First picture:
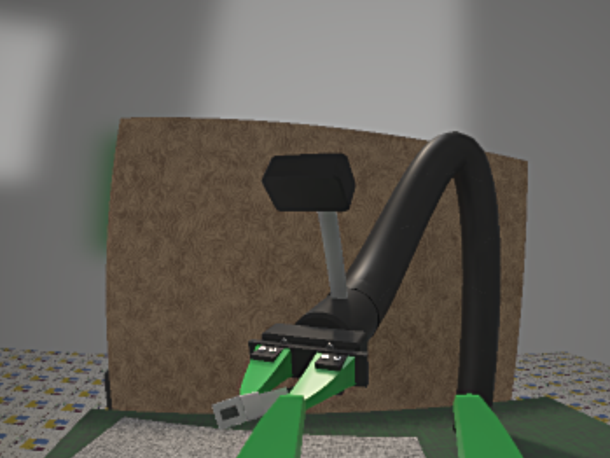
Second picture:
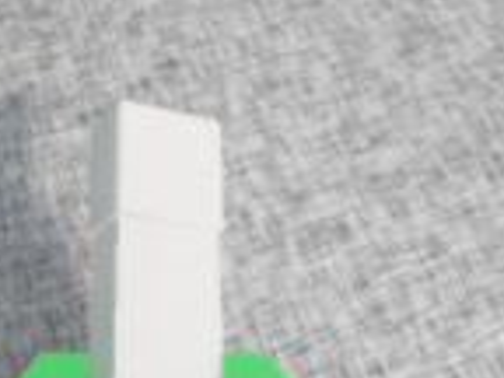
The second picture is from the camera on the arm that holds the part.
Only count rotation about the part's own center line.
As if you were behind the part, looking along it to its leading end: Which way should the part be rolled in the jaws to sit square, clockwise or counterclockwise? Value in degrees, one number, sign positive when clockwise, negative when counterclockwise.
-26
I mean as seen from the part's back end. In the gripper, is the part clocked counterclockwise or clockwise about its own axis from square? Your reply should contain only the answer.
Clockwise
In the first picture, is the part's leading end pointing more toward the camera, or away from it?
Toward
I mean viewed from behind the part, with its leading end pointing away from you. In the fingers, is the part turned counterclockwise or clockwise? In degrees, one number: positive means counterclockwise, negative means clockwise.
-26
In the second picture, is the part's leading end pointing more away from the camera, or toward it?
Away
